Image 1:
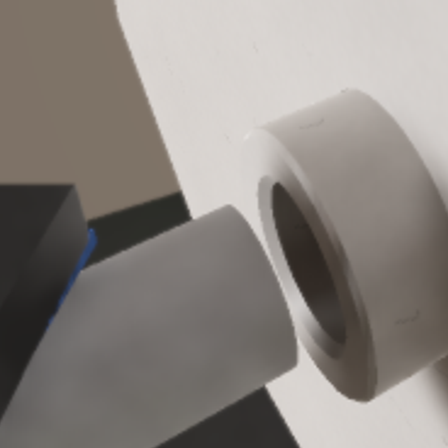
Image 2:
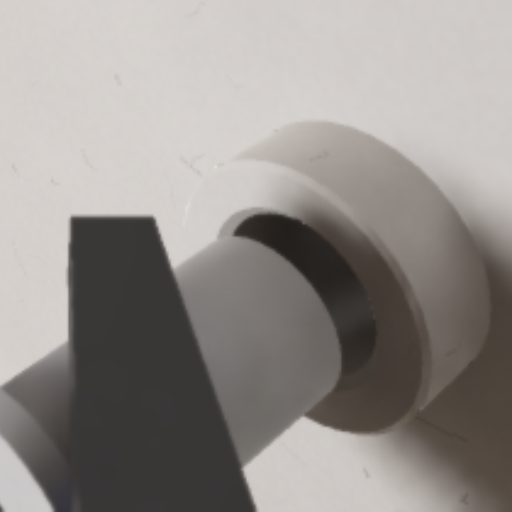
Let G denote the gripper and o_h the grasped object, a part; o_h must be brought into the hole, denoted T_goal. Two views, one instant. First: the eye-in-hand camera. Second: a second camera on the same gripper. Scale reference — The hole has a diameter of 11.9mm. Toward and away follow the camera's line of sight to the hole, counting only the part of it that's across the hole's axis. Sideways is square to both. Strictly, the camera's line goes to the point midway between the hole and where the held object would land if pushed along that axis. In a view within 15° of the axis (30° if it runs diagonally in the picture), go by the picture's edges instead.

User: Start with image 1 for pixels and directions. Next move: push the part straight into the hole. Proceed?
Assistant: Yes. It's lined up and straight, so slide it straight in.
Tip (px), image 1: (258,285)
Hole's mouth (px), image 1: (299,266)
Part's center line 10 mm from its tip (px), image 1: (104,364)
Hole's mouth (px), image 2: (291,299)
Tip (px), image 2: (264,318)
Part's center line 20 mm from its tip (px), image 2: (42,489)
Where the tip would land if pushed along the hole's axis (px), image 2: (291,297)
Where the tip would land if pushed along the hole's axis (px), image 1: (299,265)
